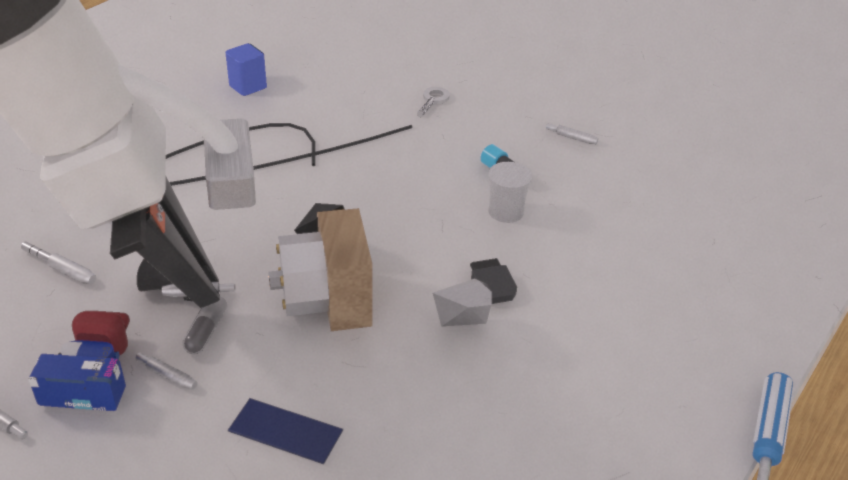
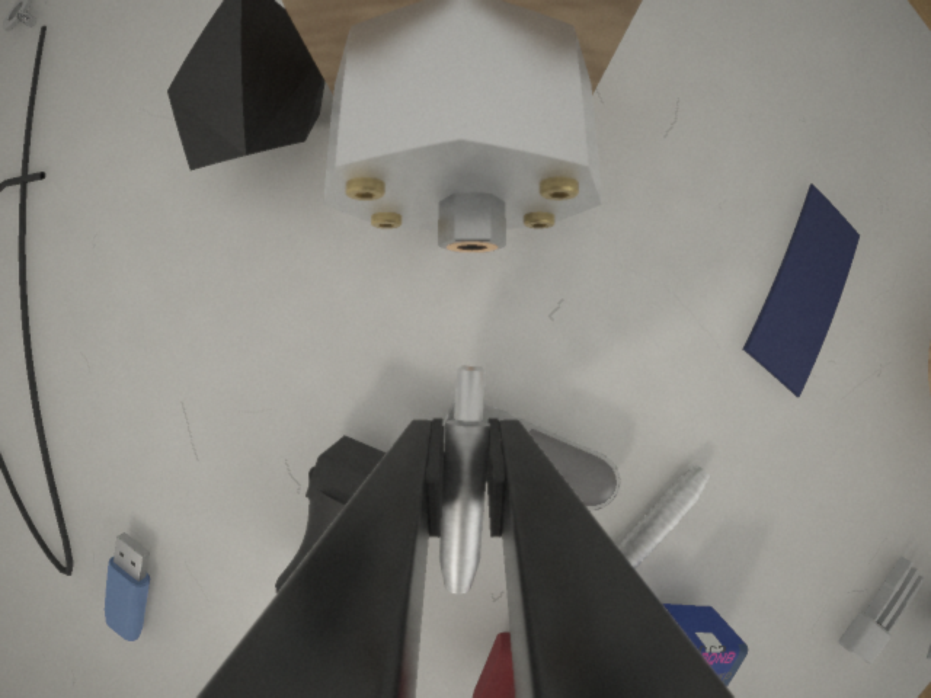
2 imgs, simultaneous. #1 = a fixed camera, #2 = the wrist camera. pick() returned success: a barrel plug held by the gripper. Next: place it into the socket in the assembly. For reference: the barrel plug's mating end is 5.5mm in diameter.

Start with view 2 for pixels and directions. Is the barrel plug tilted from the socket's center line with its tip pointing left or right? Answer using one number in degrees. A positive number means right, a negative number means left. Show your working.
Tip at (471, 365)
30 mm back along its center line: (462, 515)
If it were straight, that would be at (471, 514)
The difference has a component of 8.8 px left
At about 5.0 px/mm, that's 8.8 / 5.0 = 1.8 mm
Its back end leans asin(1.8 / 30) = 3° that way, so its tip points right
Answer: +3
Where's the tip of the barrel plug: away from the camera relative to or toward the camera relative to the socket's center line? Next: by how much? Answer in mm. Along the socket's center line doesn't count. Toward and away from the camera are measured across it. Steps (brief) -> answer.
View 2: tip at (471, 365), socket at (472, 247)
View 1: tip at (235, 287), socket at (269, 280)
Let g be the gap along the axis, d the offset away from view 2's camera, and s the offset to the right in view 2
s ≈ -0.1 mm
In view 2 it looks 22.3 mm out along the axis: 0.98 g + 0.2 d = 22.3
In view 1 it looks 1.8 mm across the axis (down is positive): 0.75 d + 0.66 s = 1.8
Solving: g = 22.2 mm, d = 2.5 mm
Answer: away, 2.5 mm
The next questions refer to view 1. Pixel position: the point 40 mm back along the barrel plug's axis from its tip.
(173, 290)
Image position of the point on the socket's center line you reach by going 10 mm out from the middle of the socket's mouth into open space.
(254, 282)
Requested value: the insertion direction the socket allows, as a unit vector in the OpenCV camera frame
[0.98, -0.10, 0.17]
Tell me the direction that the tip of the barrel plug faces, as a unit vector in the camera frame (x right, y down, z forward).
[0.99, -0.04, 0.15]
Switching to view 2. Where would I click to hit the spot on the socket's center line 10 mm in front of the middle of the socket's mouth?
(472, 300)
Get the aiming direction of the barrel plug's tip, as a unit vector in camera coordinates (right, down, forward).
[0.06, -1.00, 0.01]
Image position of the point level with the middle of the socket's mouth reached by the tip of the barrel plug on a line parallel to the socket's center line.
(471, 250)
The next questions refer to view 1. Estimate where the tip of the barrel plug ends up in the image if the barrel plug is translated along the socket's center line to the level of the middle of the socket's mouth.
(269, 283)
